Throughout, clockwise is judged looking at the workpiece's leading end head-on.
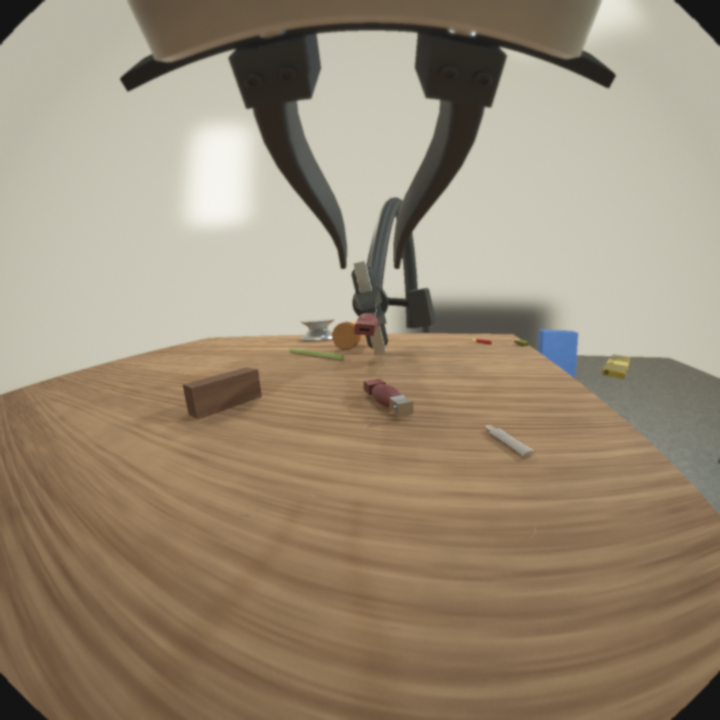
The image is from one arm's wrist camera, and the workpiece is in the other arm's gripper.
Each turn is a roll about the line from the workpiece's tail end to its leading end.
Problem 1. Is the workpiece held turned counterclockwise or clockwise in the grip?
Clockwise
